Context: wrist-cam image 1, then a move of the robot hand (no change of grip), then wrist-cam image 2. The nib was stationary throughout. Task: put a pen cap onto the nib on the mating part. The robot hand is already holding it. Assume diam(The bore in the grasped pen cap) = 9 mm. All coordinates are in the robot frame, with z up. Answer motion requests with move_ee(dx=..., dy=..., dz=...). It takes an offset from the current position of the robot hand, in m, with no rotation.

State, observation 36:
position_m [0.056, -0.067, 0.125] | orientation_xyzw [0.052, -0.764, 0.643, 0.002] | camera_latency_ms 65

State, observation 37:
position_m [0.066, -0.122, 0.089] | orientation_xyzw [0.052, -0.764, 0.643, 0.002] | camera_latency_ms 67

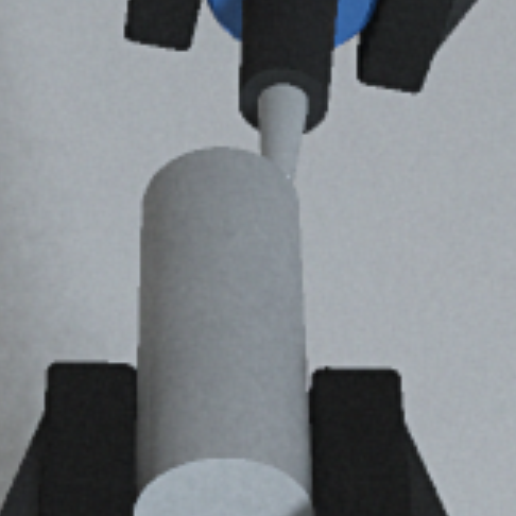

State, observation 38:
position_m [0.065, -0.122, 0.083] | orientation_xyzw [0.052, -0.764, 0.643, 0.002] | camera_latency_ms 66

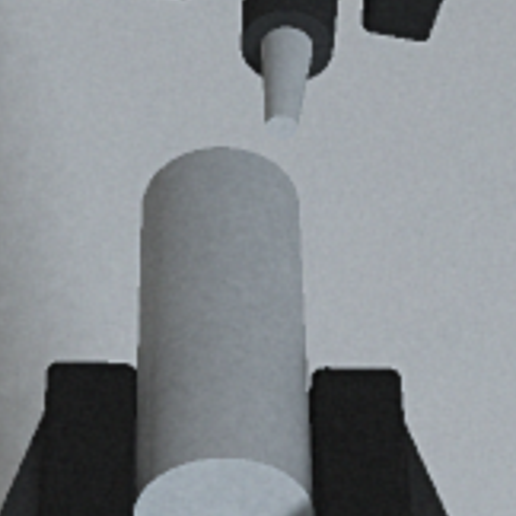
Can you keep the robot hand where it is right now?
move_ee(dx=0.000, dy=0.000, dz=0.000)
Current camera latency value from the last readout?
66 ms
